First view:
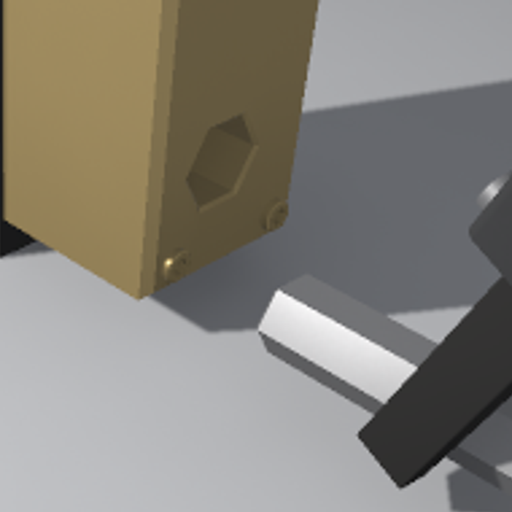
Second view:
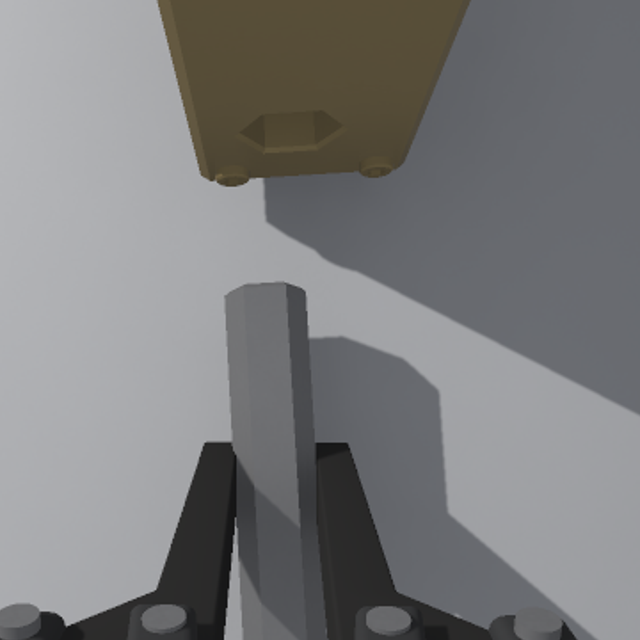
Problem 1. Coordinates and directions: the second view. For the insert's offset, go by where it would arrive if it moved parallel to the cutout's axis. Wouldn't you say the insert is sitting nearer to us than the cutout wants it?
No
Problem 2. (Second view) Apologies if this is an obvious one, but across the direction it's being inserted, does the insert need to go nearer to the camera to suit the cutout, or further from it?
nearer
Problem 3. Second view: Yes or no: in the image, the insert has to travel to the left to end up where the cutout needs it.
No
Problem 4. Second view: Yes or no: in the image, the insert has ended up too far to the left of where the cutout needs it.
Yes
